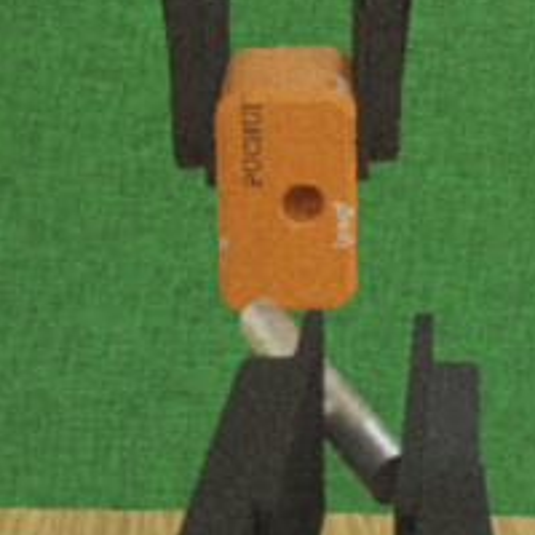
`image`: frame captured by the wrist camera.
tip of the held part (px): [260, 318]
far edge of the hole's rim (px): [301, 224]
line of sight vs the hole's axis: 28°
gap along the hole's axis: 25.9 mm
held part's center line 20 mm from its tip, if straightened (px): [247, 443]
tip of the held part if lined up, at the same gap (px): [297, 317]
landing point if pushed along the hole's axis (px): [271, 206]
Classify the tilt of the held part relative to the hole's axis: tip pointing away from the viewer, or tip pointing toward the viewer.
away
